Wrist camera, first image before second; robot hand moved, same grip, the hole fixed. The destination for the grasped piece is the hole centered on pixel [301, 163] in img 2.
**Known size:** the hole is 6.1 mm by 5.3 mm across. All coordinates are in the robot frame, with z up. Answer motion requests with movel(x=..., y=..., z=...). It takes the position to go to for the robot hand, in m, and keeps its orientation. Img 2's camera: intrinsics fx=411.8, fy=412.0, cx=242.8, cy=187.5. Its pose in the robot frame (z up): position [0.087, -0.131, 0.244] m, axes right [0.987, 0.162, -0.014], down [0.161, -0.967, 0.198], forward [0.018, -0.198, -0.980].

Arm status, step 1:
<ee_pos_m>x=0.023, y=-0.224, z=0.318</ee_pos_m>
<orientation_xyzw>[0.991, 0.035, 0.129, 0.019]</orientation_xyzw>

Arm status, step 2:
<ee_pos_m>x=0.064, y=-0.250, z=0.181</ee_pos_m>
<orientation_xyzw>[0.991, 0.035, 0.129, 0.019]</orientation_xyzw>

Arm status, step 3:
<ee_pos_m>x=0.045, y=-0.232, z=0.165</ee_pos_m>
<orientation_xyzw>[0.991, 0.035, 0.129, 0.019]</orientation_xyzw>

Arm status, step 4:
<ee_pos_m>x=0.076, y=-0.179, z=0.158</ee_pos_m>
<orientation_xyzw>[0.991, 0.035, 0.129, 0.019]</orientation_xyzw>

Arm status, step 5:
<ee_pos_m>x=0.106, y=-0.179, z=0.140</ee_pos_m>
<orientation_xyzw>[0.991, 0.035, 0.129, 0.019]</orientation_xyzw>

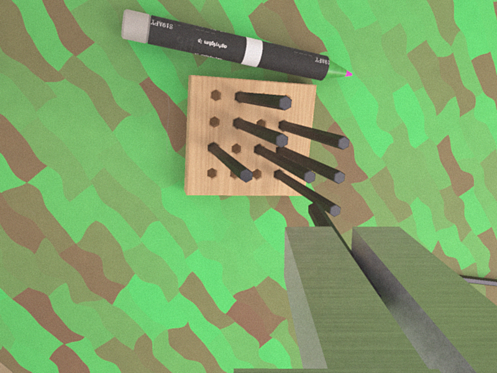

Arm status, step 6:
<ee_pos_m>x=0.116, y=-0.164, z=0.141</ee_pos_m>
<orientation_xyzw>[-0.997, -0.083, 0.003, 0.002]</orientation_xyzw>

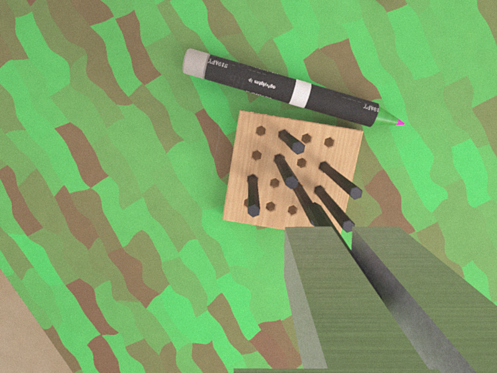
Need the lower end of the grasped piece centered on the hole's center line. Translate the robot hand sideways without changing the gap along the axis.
movel(x=0.120, y=-0.157, z=0.141)
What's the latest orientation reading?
[-0.997, -0.083, 0.003, 0.002]
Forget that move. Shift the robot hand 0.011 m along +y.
movel(x=0.116, y=-0.153, z=0.141)
